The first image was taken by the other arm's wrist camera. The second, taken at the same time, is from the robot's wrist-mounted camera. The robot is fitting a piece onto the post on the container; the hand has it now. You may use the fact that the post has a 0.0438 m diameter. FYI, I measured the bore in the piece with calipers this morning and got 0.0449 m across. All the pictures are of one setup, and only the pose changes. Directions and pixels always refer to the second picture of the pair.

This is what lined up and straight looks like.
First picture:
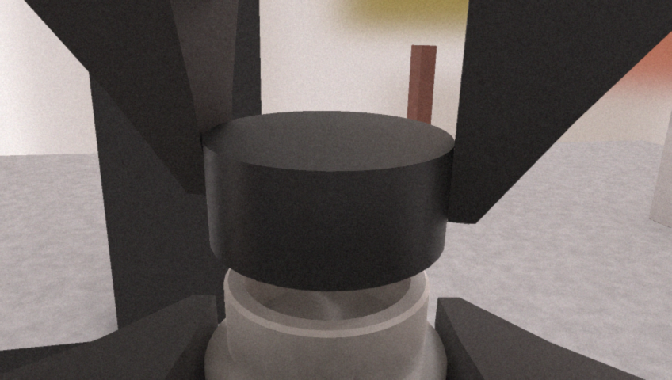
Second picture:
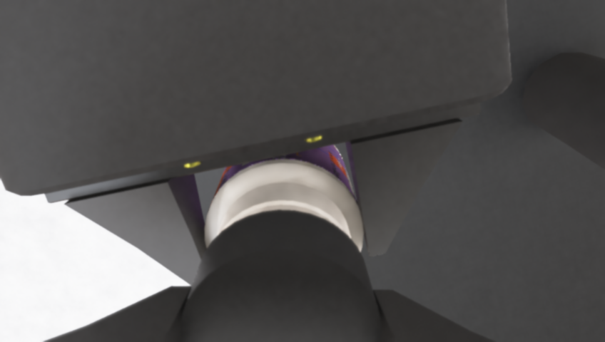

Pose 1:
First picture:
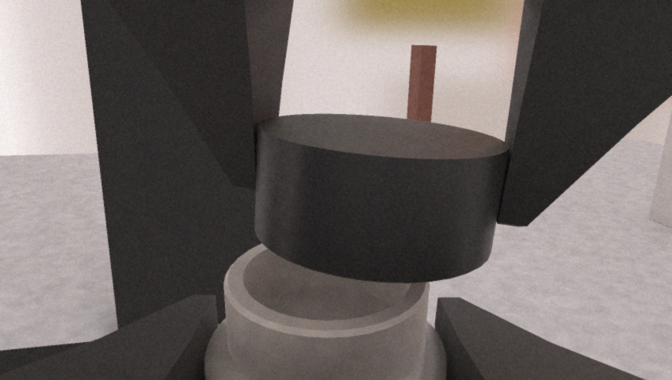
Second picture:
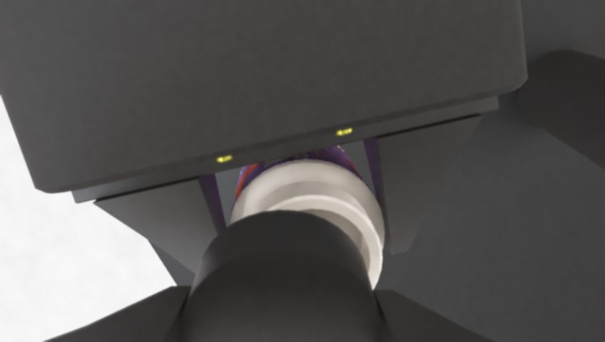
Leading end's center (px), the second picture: (283, 286)
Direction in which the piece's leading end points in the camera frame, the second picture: [-0.02, -0.35, 0.94]

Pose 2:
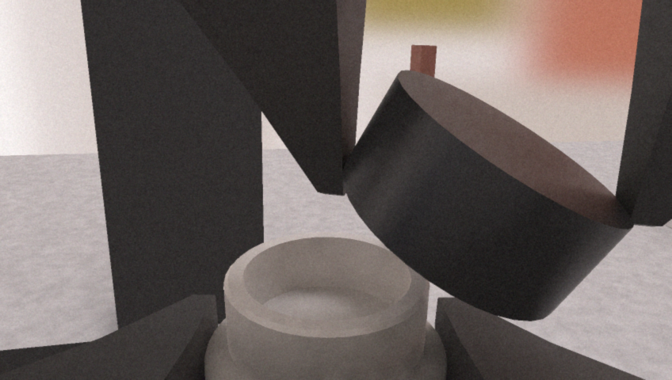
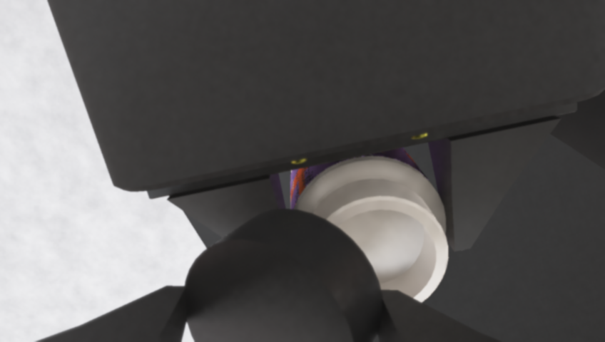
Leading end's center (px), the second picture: (300, 288)
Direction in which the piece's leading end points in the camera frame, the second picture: [0.45, -0.28, 0.85]

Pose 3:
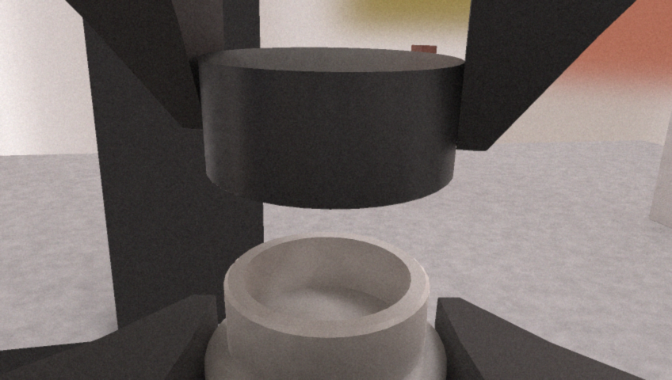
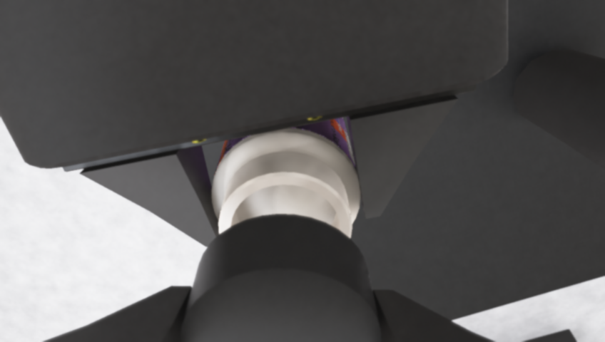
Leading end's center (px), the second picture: (283, 283)
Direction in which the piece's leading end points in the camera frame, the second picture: [-0.01, -0.49, 0.87]

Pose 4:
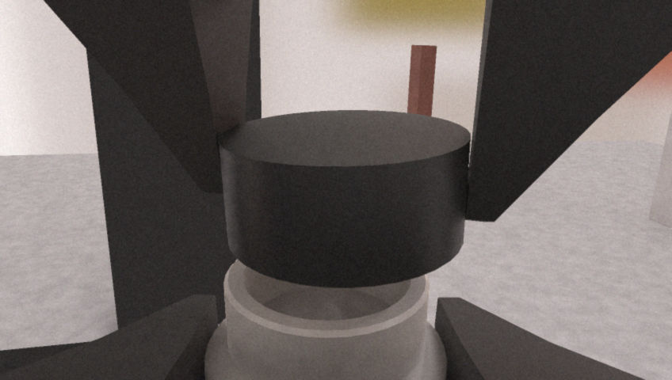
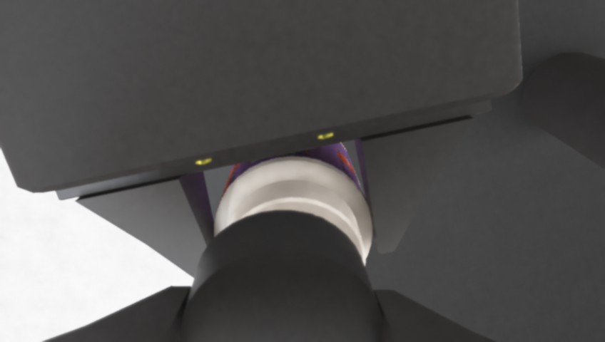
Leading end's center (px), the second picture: (281, 286)
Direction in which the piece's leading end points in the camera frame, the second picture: [-0.06, -0.35, 0.93]

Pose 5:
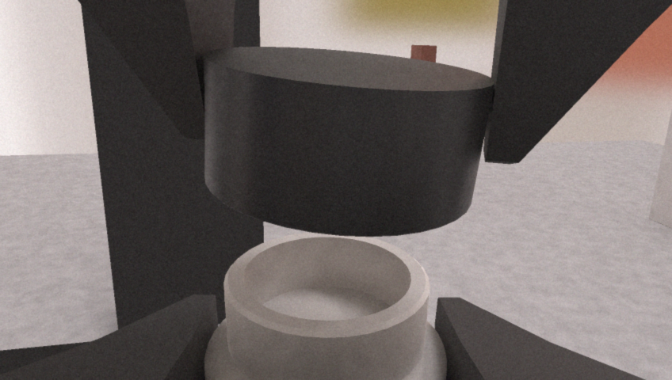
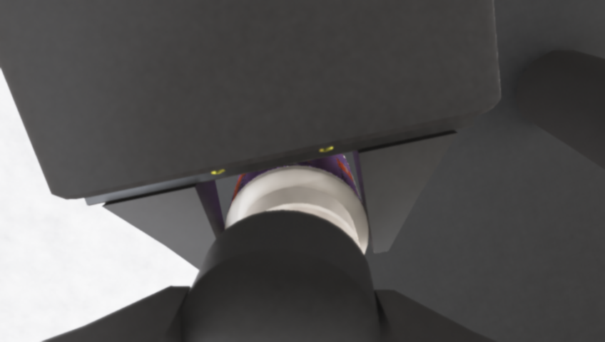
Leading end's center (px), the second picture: (286, 286)
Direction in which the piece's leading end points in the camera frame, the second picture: [0.05, -0.35, 0.94]
